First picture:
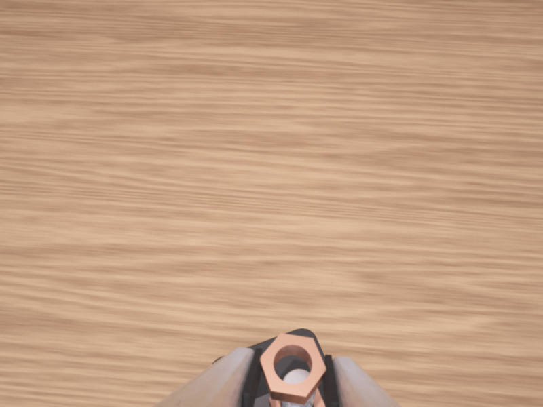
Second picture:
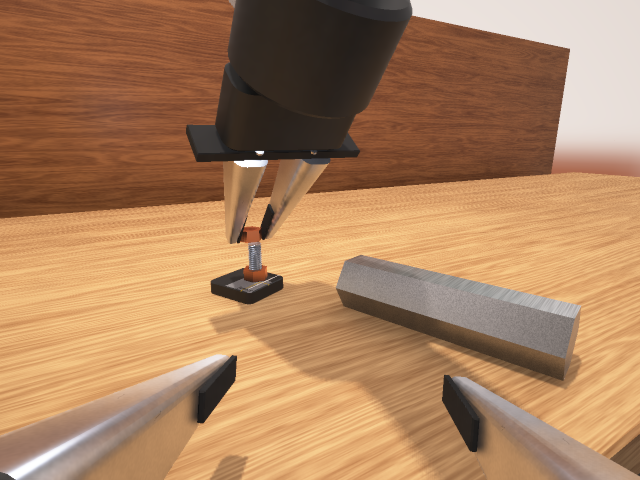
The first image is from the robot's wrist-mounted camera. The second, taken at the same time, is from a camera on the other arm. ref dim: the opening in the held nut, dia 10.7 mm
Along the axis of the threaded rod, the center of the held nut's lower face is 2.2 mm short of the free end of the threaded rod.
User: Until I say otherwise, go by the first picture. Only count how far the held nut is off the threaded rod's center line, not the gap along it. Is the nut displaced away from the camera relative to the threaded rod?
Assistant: Yes
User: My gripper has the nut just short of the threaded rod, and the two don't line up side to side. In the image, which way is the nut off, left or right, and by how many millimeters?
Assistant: Left, 2 mm
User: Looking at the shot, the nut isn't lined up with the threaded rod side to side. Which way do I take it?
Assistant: Right
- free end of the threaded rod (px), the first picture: [299, 385]
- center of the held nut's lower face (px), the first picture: [292, 373]
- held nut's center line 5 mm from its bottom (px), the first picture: [292, 367]
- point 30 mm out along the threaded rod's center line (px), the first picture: [303, 348]
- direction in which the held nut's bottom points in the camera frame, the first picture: [0.01, 0.60, 0.80]
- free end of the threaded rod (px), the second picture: [254, 243]
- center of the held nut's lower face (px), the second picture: [250, 240]
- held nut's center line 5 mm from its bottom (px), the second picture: [249, 233]
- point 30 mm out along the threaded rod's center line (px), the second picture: [252, 203]
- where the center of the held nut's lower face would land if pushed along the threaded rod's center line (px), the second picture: [250, 242]
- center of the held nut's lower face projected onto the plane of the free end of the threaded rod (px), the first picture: [291, 375]
